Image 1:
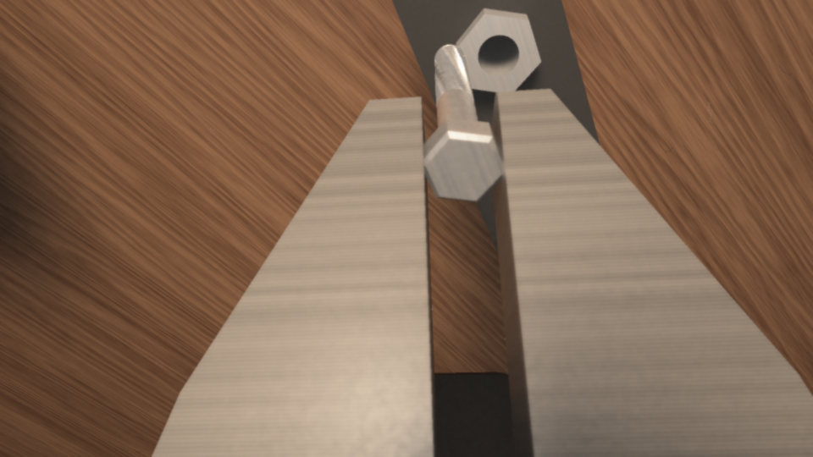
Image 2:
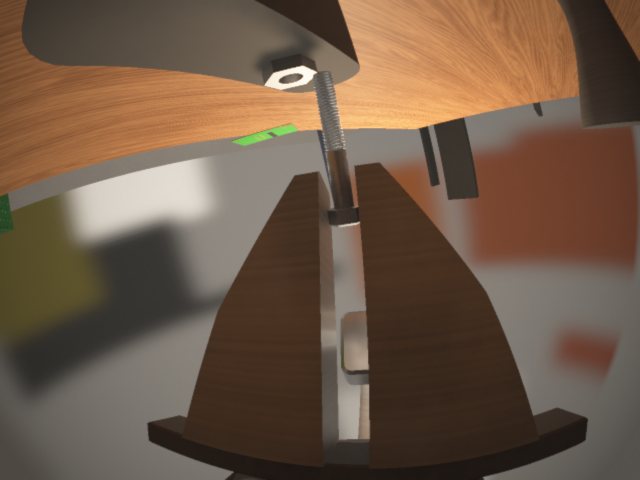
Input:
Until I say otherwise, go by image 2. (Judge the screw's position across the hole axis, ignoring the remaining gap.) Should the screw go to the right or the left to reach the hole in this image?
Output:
The left
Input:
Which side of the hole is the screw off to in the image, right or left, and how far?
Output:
Right, 8 mm
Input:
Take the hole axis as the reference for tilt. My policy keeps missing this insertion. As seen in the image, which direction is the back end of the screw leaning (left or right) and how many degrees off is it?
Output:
Left, 3.6 degrees
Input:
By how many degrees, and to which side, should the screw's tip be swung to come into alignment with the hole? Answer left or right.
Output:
3.6 degrees, left
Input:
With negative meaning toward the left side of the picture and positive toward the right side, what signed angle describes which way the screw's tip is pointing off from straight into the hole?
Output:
+3.6°
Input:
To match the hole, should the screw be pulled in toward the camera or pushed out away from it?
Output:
Pushed out
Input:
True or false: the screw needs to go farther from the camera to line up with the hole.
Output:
True
